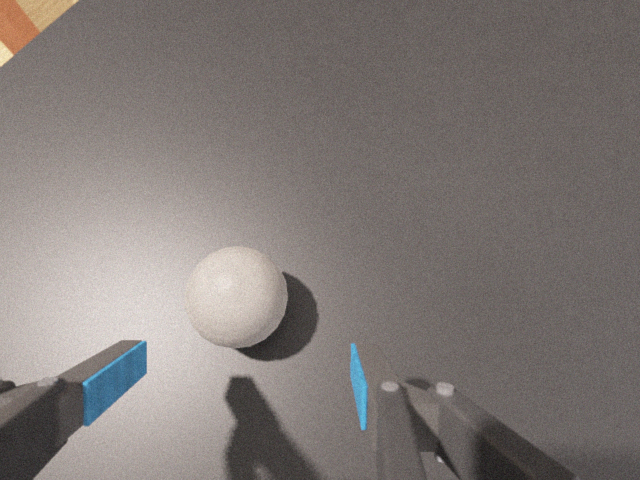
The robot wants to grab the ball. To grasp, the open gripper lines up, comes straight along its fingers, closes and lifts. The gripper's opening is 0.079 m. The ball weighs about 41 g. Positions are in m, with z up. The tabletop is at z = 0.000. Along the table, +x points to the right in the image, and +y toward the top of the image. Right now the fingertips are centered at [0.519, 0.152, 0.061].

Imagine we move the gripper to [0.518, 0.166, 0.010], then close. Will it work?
No.
